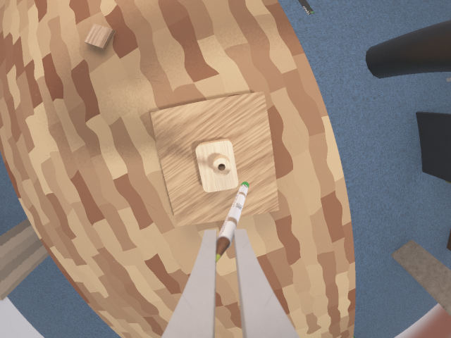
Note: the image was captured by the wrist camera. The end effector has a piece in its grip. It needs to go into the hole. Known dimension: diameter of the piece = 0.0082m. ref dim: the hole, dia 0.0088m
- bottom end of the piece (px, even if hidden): (245,185)
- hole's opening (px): (221,167)
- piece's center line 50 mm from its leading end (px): (239,200)
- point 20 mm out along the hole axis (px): (221,171)
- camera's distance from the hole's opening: 25.0 cm
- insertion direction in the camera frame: [0.00, -0.23, 0.97]
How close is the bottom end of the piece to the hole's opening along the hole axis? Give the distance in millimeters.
Unclear when looking along the axis: probably 24 to 50 mm. A look from the side would help.
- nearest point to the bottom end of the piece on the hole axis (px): (221,174)
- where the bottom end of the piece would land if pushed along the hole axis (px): (242,176)
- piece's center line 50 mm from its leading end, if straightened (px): (251,203)
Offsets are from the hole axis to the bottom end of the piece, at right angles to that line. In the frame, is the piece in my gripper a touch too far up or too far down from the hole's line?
down
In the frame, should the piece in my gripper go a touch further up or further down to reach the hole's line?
up
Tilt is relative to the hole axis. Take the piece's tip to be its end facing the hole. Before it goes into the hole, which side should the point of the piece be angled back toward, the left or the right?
It should be angled back toward the left.
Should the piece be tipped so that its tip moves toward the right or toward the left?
Its tip should move toward the left.
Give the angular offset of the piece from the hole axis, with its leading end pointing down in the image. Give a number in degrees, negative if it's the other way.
3
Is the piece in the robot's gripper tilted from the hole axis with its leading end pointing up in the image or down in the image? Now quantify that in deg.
down, 3°
